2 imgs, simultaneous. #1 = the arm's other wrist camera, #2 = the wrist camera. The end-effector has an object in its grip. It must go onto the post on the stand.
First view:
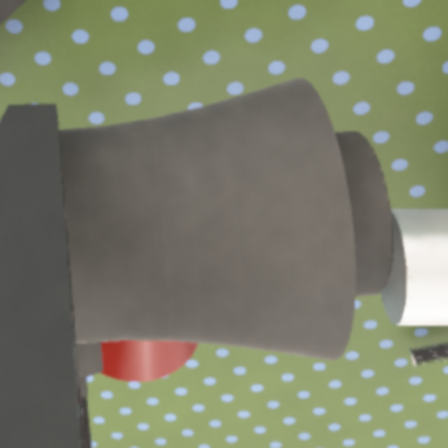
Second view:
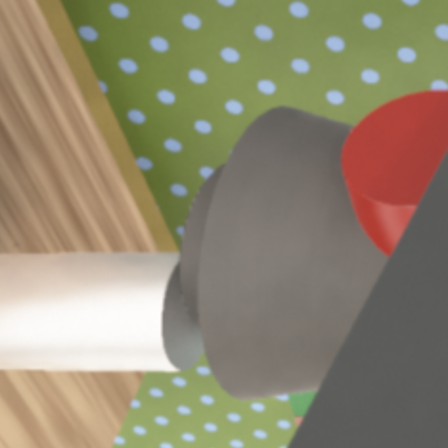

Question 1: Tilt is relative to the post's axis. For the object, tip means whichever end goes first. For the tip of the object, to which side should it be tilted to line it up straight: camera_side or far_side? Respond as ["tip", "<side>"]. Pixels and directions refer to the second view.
["tip", "camera_side"]
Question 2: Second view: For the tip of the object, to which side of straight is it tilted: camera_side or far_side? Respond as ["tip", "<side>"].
["tip", "far_side"]
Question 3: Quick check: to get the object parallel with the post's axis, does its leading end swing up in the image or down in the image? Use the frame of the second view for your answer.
Down
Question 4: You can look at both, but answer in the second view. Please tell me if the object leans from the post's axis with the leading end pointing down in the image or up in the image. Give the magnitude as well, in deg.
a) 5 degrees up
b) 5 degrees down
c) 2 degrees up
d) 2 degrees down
a
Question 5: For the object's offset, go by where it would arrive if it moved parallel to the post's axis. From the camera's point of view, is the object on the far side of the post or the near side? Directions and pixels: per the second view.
The far side
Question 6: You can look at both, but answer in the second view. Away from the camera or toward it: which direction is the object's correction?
Toward the camera.
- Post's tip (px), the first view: (390, 266)
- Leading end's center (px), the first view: (363, 211)
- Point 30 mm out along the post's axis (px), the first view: (181, 267)
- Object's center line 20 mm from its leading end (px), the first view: (235, 221)
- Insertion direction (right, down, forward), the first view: [0.99, -0.03, -0.10]
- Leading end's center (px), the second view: (223, 245)
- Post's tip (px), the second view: (189, 310)
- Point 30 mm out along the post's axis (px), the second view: (392, 311)
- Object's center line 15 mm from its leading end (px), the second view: (315, 252)
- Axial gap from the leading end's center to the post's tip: 1.4 mm
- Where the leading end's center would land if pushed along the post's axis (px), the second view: (215, 245)
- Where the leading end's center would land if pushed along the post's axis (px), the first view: (372, 211)
